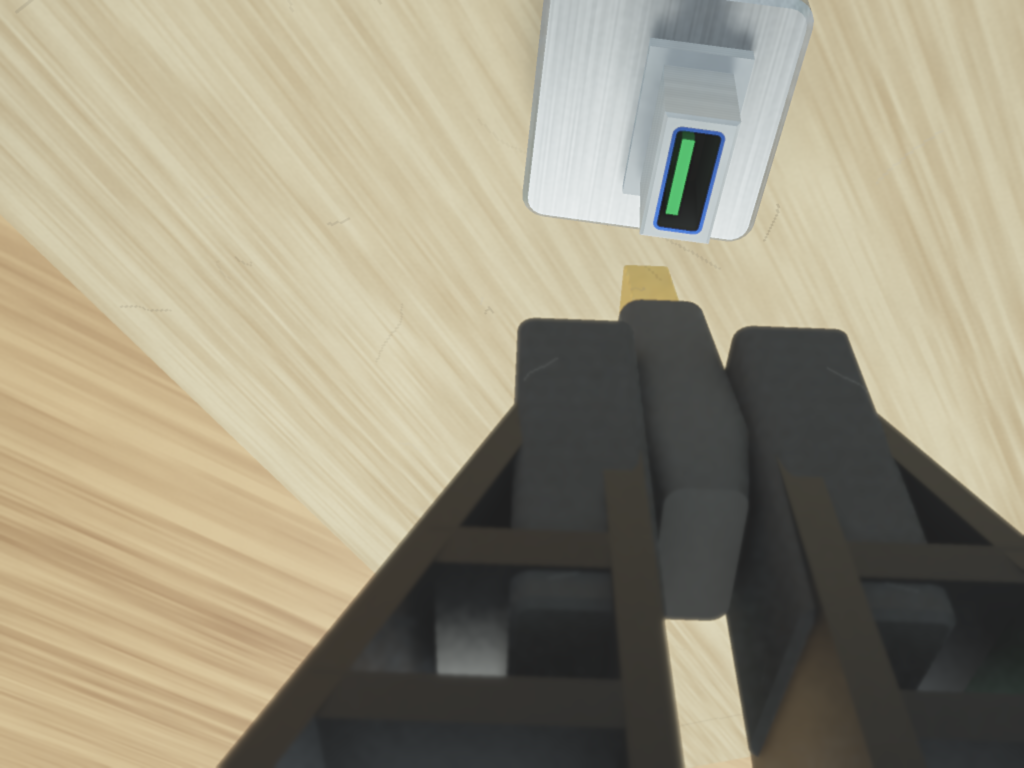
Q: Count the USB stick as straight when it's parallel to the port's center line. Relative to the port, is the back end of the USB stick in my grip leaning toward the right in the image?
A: Yes

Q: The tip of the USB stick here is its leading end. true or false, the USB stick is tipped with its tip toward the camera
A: false

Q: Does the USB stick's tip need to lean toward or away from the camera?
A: It needs to lean toward the camera.

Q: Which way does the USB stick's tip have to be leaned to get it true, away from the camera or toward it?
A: Toward

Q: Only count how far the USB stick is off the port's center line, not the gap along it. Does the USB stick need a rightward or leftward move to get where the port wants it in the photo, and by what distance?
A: Rightward, 5.4 mm

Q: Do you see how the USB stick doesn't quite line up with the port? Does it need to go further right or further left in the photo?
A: It needs to go further right.

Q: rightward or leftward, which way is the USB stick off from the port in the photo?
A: leftward

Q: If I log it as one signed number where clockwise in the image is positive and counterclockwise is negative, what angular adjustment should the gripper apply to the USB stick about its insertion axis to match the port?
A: 3.9°

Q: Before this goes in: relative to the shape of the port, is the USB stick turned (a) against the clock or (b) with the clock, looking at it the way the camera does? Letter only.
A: a

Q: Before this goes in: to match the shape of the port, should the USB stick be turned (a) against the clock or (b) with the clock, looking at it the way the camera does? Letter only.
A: b

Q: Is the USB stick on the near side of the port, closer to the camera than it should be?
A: No
